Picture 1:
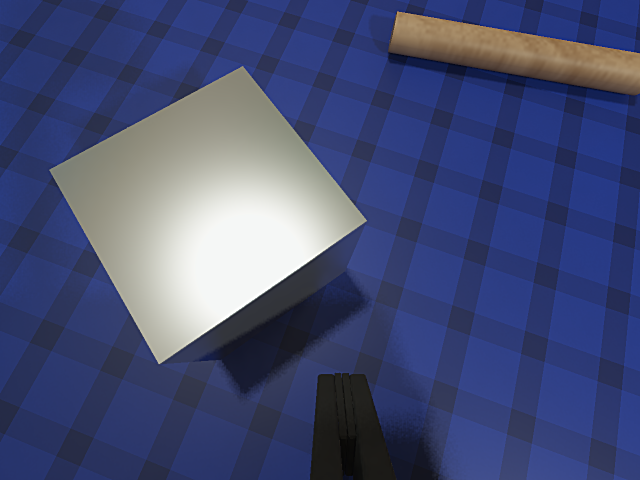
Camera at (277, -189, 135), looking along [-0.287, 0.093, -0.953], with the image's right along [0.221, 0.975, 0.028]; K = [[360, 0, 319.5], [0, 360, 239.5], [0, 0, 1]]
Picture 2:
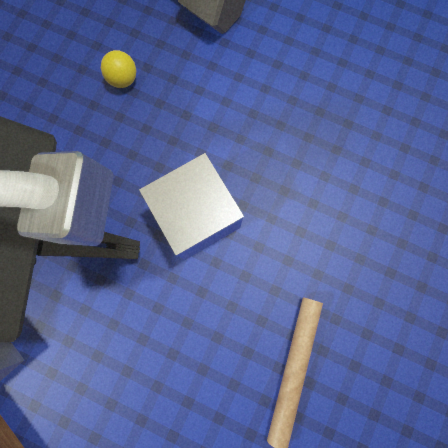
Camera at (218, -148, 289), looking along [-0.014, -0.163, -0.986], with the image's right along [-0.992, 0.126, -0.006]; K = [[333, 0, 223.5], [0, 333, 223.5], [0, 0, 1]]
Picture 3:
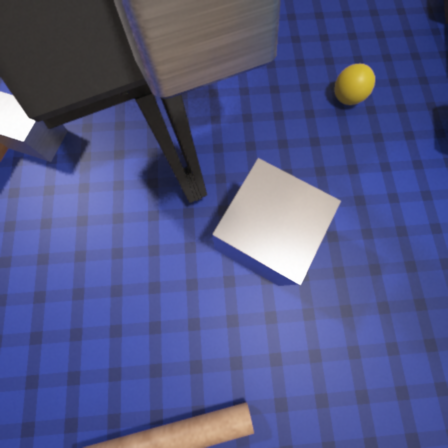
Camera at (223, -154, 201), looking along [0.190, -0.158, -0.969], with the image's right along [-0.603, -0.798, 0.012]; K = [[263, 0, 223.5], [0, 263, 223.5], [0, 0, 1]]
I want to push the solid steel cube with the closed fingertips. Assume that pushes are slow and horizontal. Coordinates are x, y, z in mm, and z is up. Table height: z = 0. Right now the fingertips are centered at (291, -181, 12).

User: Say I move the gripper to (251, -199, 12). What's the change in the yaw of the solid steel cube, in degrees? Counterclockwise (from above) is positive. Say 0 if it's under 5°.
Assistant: 0
